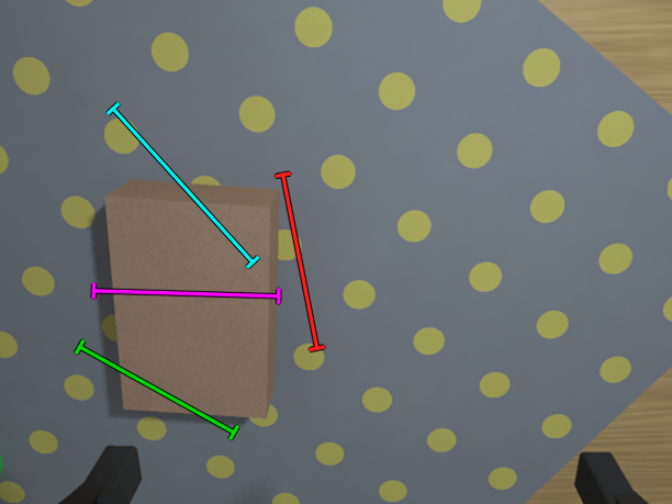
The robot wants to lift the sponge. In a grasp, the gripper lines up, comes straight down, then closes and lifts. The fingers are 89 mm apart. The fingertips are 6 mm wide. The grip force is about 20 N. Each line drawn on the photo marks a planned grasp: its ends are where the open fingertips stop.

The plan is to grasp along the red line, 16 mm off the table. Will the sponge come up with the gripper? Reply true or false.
false
